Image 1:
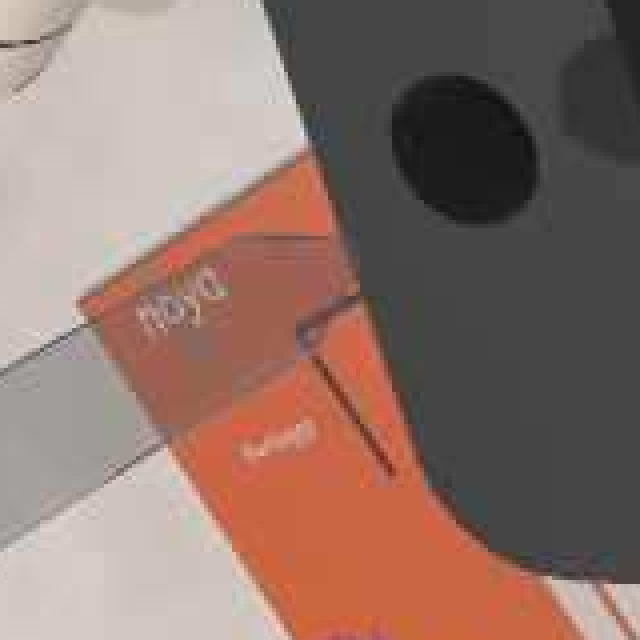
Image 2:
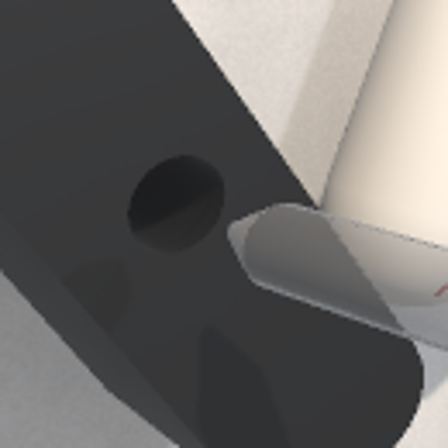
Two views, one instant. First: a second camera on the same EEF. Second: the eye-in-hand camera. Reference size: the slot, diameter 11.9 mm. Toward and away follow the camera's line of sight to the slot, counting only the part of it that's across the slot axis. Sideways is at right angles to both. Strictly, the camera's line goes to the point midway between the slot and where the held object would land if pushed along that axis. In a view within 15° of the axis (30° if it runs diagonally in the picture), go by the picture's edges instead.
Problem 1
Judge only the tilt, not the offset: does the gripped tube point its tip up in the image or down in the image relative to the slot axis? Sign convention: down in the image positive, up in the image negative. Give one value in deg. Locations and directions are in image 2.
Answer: 6
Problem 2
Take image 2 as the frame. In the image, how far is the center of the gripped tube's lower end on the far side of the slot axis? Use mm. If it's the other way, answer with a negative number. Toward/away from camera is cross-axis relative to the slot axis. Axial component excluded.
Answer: -1.5
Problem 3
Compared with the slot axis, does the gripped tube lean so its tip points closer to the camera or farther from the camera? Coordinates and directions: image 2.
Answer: closer
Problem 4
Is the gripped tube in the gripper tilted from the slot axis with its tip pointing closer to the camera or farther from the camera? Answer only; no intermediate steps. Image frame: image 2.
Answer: closer
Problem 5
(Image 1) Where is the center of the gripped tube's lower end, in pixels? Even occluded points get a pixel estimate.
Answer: (348, 250)
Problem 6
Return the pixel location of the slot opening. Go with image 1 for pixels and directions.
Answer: (462, 150)
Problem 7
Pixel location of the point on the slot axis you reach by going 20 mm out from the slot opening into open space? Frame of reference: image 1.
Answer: (305, 252)
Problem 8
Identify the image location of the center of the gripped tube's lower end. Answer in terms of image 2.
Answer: (236, 231)
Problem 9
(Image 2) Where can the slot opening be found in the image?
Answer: (177, 204)
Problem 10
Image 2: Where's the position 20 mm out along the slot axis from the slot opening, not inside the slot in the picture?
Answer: (263, 251)
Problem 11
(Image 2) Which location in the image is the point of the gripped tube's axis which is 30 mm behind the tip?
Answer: (412, 287)
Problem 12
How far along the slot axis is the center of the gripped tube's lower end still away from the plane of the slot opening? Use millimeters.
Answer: 15.7 mm
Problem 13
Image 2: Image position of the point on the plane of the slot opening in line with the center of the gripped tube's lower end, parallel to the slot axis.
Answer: (170, 195)
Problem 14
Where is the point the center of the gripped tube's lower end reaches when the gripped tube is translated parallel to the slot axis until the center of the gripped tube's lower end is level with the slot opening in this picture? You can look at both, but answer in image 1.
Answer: (469, 170)
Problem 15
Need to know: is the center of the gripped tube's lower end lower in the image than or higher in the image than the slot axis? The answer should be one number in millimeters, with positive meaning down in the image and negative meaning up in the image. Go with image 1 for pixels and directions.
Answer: 1.5
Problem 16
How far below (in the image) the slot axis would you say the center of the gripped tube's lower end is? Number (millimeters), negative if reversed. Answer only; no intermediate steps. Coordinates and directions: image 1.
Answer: 1.5
